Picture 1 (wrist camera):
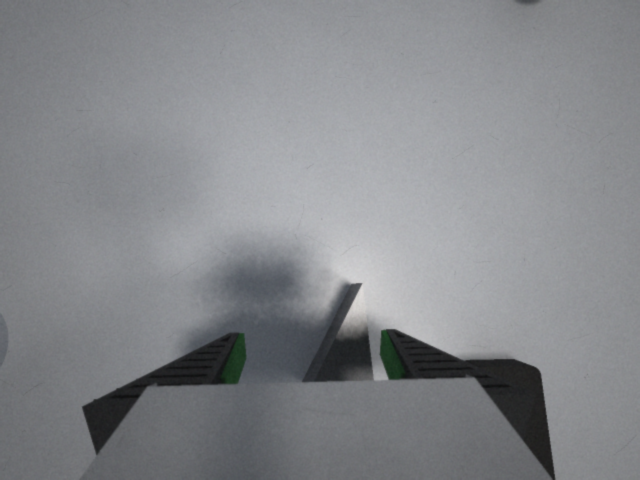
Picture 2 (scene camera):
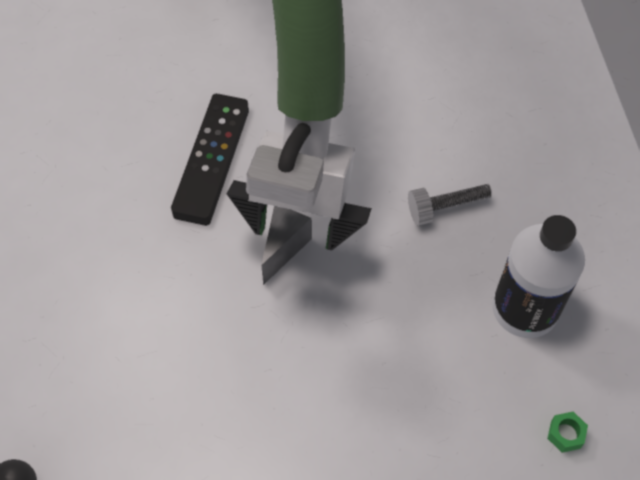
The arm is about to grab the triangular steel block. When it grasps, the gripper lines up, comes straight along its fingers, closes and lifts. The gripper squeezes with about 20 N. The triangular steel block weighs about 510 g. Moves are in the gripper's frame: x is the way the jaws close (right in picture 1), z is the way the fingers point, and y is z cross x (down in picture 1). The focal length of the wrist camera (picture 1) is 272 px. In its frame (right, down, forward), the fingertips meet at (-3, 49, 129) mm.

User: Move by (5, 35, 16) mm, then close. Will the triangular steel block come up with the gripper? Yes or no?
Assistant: Yes

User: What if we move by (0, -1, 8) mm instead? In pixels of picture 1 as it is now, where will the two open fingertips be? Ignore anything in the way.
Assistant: (249, 333) and (376, 330)

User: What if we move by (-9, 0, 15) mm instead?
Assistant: (234, 327) and (355, 324)

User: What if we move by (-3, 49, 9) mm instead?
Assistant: (251, 409) and (366, 406)
